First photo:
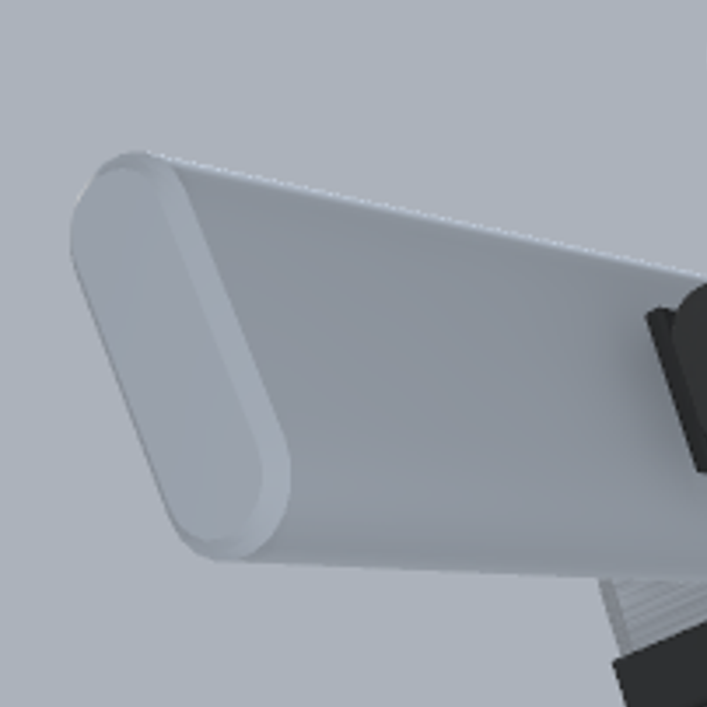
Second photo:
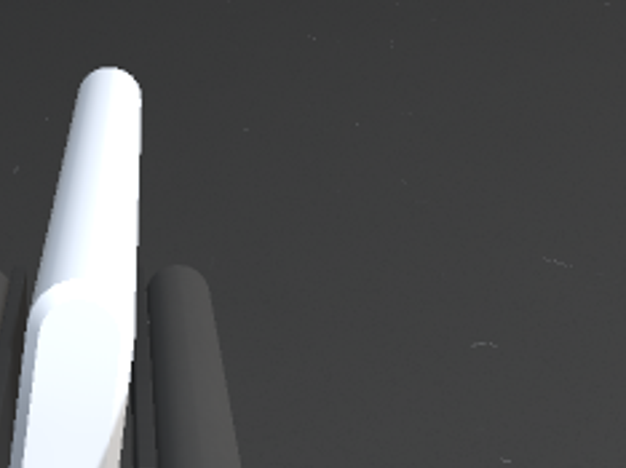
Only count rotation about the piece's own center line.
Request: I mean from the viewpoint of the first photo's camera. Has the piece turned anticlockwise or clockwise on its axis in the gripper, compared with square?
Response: Anticlockwise
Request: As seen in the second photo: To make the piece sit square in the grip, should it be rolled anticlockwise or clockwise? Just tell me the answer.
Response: Anticlockwise
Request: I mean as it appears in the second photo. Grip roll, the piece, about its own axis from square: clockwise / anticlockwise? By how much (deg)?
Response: Clockwise, 7 degrees
